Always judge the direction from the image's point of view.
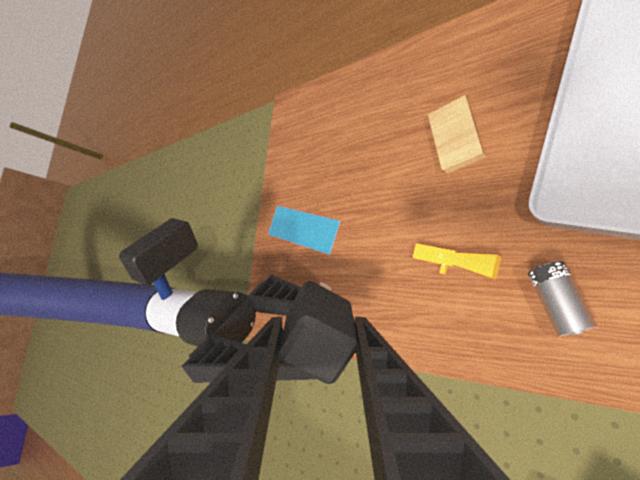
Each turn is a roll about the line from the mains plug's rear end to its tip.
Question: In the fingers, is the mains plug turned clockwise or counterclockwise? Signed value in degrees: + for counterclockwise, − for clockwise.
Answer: -29.8
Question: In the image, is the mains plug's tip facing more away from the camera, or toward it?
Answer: away
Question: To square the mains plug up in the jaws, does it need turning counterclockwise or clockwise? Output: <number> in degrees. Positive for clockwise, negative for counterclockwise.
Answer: -29.8
